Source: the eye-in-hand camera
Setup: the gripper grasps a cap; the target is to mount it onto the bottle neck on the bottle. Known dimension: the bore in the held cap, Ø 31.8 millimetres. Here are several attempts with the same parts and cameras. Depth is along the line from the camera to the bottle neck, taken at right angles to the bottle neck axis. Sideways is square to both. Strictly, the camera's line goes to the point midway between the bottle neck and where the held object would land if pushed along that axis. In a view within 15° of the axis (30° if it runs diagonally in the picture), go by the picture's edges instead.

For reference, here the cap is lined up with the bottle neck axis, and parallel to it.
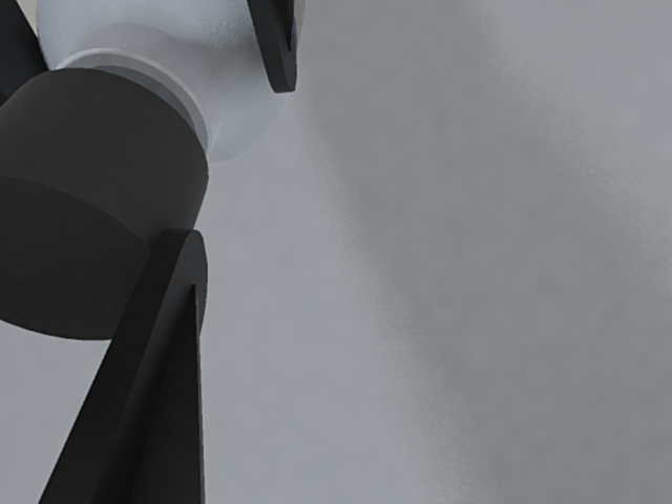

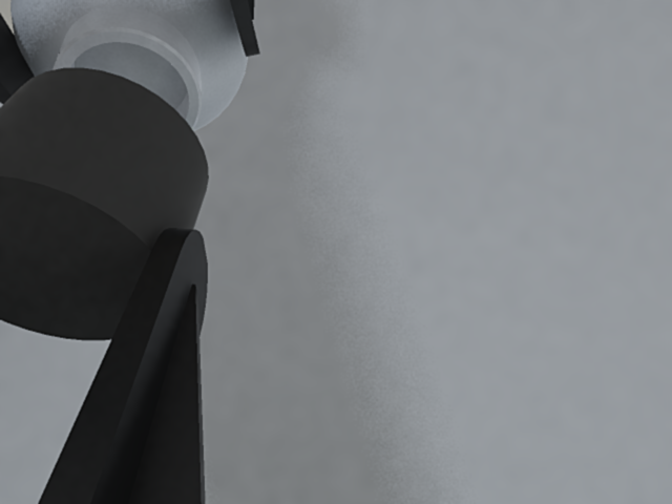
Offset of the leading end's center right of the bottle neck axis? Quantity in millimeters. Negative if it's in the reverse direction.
-1.4
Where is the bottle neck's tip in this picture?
x=130, y=98
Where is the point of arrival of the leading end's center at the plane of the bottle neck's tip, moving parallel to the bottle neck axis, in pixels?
x=125, y=82
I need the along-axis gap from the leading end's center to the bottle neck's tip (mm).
28.0 mm

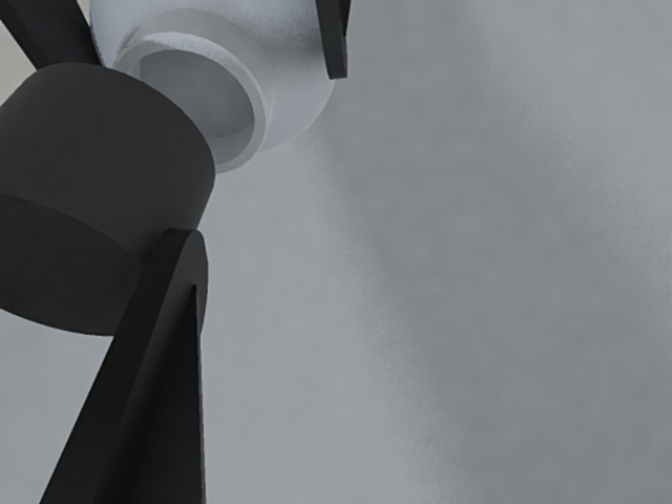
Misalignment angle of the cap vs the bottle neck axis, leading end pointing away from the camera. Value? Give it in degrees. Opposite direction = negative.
-7
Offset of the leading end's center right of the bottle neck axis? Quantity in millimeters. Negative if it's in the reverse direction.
-7.6
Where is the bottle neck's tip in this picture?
x=189, y=113
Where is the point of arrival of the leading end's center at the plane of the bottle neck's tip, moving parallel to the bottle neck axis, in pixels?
x=142, y=112
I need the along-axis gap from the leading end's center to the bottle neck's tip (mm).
13.2 mm

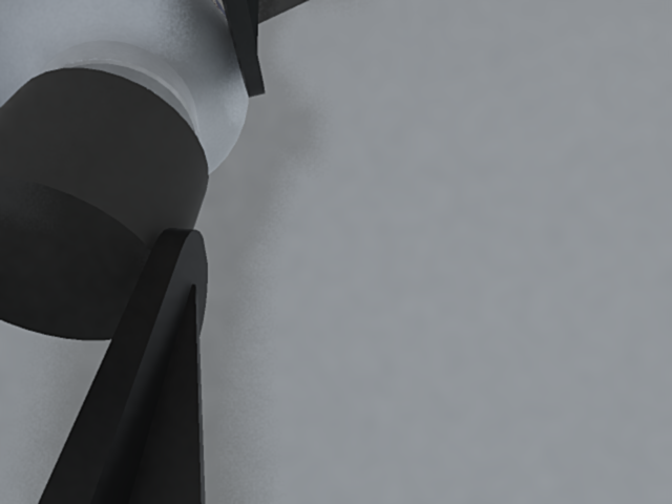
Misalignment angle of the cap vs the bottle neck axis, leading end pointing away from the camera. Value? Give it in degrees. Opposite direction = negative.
-14
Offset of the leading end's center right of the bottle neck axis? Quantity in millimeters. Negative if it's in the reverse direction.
0.0
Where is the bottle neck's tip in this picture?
x=115, y=143
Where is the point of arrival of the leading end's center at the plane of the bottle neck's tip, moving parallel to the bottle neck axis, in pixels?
x=115, y=143
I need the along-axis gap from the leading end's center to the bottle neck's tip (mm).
6.2 mm

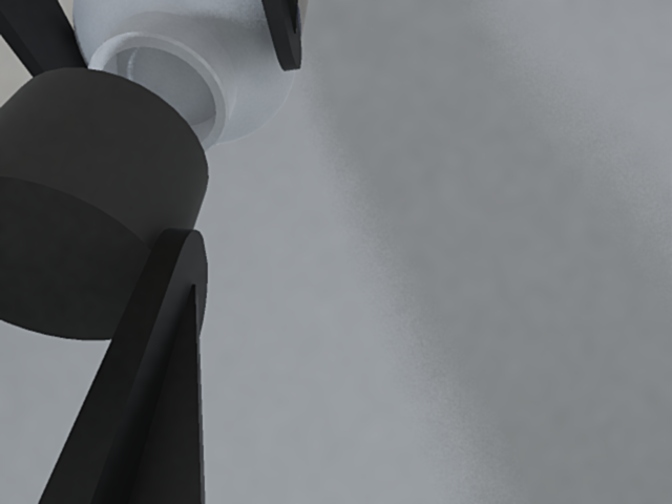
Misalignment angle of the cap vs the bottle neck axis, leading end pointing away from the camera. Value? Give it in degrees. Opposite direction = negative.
0
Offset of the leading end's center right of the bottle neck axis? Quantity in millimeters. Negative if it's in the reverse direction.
-2.3
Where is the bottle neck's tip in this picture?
x=158, y=103
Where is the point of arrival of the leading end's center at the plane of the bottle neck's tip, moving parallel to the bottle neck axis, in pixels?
x=154, y=87
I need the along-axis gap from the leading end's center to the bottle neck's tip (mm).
26.4 mm

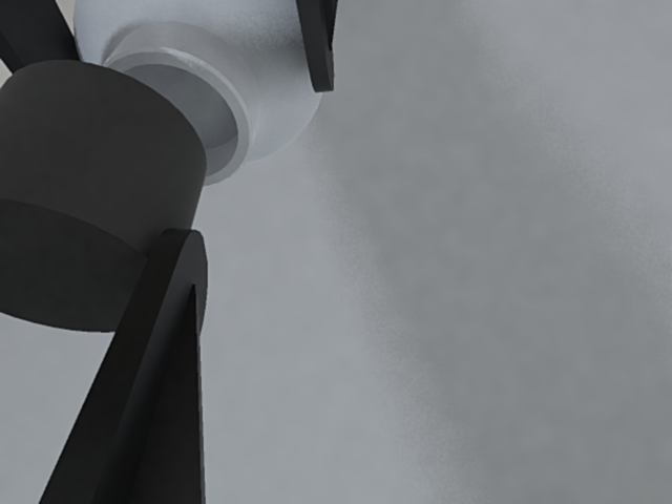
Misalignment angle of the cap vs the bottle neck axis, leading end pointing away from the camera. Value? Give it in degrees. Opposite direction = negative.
-7
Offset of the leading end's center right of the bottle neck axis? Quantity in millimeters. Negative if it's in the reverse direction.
-7.9
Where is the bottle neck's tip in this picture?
x=172, y=127
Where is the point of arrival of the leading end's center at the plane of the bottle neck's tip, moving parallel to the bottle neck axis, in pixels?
x=127, y=115
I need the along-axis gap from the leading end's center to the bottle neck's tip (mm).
10.5 mm

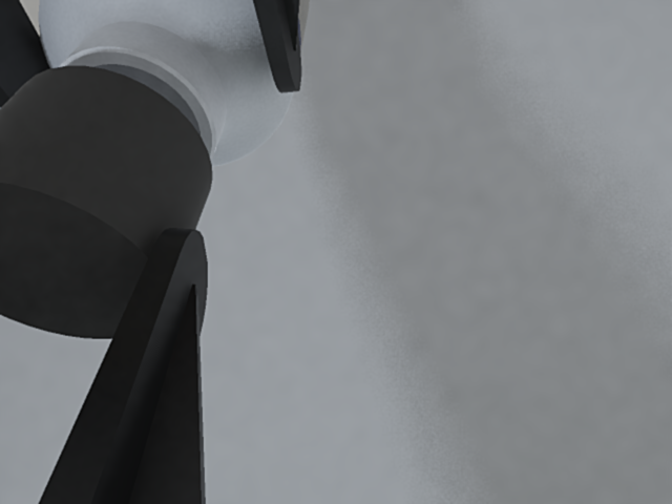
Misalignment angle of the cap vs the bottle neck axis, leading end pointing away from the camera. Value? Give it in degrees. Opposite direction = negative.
-3
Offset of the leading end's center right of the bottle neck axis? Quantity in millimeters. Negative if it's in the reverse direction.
-0.1
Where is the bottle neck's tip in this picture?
x=133, y=128
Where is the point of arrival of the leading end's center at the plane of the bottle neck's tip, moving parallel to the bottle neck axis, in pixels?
x=133, y=128
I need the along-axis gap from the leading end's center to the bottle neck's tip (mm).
9.1 mm
